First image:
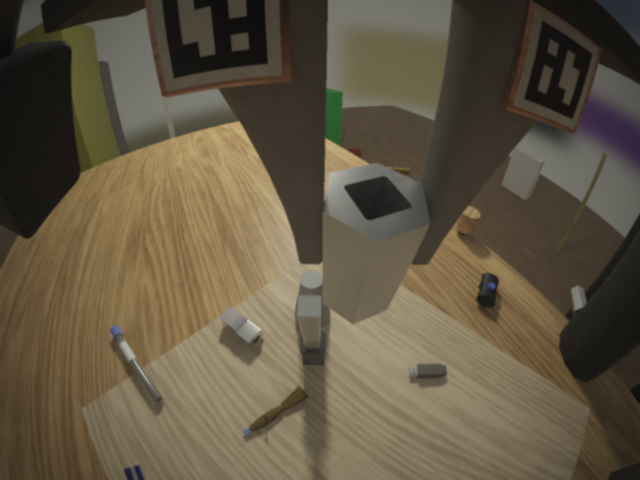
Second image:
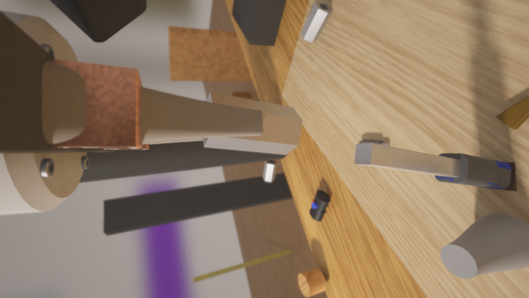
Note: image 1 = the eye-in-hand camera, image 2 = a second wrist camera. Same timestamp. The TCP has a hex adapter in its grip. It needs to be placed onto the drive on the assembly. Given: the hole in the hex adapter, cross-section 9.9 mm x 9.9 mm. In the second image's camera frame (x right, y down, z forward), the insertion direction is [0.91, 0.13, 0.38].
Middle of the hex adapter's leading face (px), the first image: (356, 290)
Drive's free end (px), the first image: (309, 306)
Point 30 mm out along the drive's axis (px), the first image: (306, 270)
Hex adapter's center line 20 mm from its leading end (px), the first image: (365, 252)
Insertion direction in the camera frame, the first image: [0.00, 0.59, 0.81]
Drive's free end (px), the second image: (363, 153)
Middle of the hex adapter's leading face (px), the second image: (290, 131)
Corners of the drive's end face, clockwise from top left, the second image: (356, 143), (372, 142), (370, 164), (354, 163)
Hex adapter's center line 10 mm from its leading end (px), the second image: (270, 128)
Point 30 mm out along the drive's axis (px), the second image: (306, 144)
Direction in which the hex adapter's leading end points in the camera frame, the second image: [0.91, 0.09, 0.40]
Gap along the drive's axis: 30 mm
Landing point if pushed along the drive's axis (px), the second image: (341, 140)
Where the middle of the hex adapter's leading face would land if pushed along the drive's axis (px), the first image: (346, 321)

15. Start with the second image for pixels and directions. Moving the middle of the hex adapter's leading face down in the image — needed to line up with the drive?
Yes

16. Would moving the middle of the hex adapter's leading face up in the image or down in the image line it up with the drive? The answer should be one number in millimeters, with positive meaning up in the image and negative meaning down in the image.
-4

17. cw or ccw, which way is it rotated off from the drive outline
ccw

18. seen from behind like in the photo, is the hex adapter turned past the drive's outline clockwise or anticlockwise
anticlockwise

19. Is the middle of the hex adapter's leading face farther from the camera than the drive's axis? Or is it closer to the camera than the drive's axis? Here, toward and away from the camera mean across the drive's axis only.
Farther

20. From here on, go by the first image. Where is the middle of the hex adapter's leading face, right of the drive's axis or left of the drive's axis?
Right

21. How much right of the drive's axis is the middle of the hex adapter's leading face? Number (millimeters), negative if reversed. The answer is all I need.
16
